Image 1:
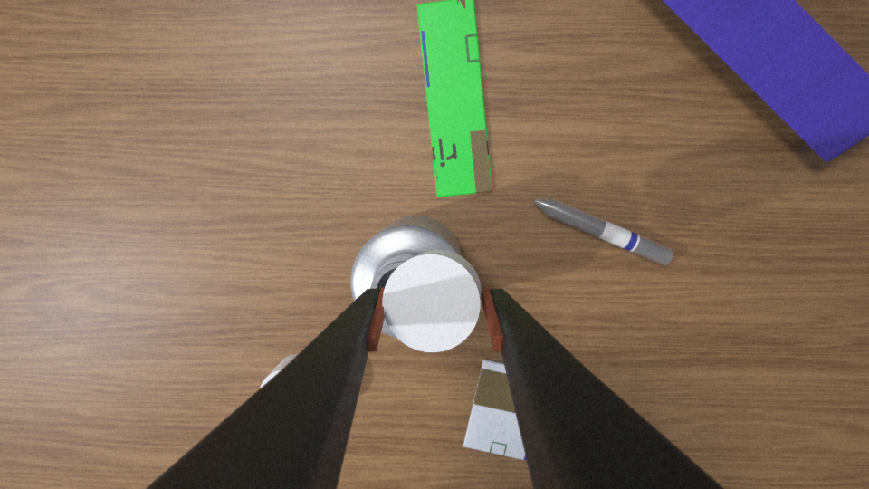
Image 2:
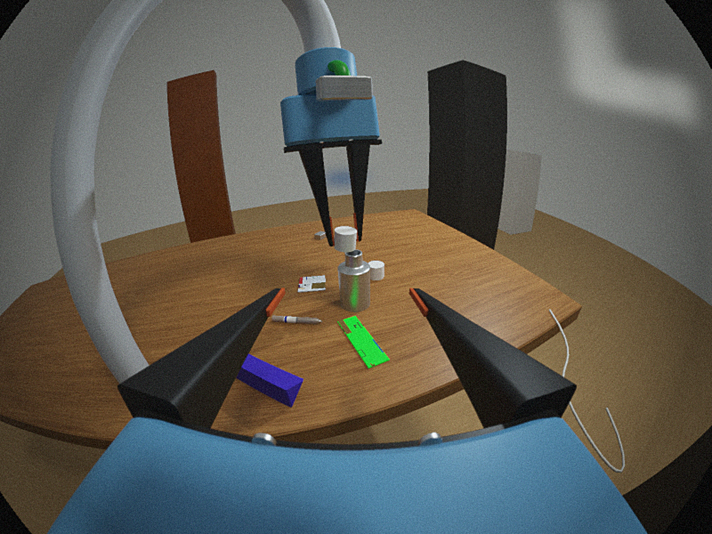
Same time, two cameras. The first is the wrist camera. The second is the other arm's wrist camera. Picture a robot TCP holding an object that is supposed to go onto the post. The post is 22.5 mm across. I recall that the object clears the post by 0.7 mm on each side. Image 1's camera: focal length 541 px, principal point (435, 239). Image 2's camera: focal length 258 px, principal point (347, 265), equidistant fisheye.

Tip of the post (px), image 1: (403, 294)
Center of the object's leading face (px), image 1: (438, 292)
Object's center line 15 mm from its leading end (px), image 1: (433, 299)
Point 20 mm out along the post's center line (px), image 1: (398, 308)
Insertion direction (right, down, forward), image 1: [0.02, -0.11, 0.99]
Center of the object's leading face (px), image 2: (344, 247)
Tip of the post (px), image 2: (353, 252)
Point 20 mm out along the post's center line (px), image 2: (352, 238)
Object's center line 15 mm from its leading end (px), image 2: (345, 236)
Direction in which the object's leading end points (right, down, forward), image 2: [-0.05, 0.87, 0.49]
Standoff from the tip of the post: 10.3 mm
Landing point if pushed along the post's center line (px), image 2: (345, 255)
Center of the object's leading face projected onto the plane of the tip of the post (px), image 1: (439, 285)
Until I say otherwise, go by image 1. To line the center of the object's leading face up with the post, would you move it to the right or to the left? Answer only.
Left
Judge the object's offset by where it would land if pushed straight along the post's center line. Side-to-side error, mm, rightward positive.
11.9 mm
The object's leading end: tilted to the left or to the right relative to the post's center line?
Right
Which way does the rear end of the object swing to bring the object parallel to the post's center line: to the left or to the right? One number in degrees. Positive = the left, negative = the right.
-5
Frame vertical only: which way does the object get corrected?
Toward the bottom
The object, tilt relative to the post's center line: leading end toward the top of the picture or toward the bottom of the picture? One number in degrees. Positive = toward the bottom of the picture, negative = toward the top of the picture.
4
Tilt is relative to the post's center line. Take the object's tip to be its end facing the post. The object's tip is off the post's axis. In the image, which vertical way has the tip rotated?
Down
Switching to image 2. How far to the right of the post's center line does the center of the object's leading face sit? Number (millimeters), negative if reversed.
-10.6
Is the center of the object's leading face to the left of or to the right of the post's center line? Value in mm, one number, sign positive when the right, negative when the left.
-10.6
